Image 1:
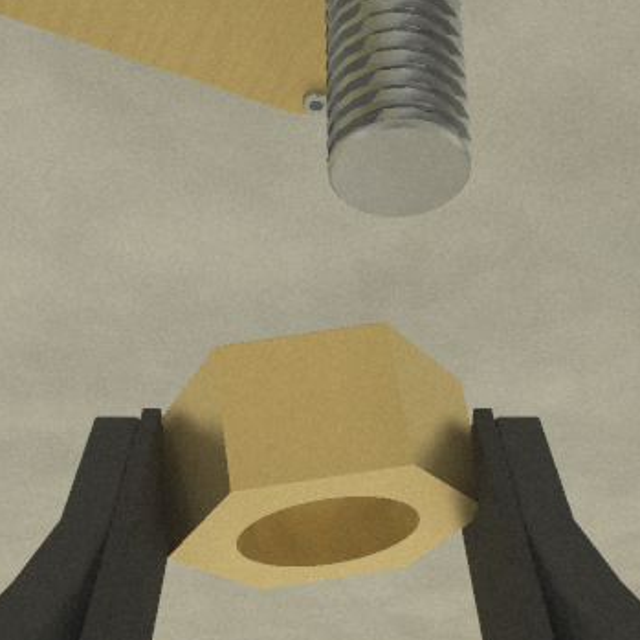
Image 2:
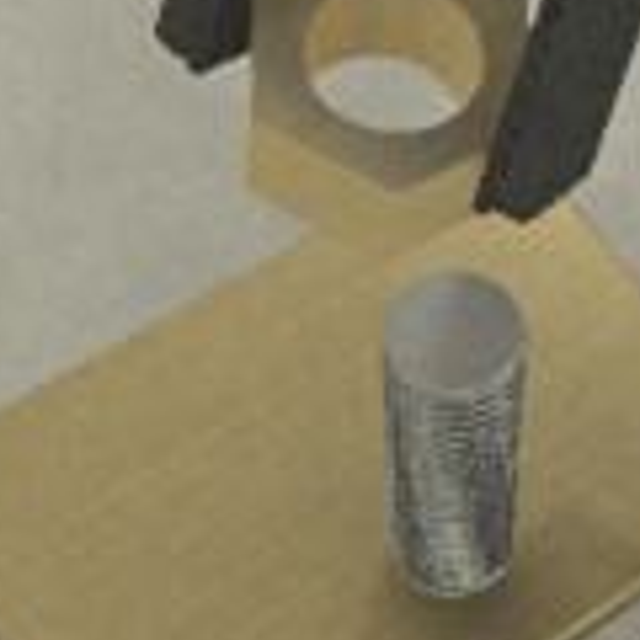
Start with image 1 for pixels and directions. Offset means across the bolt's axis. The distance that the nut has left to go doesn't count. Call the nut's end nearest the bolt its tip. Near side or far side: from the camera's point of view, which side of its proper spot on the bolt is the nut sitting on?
Near side

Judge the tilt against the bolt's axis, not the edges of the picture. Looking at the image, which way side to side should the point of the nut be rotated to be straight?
Right

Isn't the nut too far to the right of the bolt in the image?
No

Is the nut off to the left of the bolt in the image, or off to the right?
It's off to the left.

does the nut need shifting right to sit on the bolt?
yes
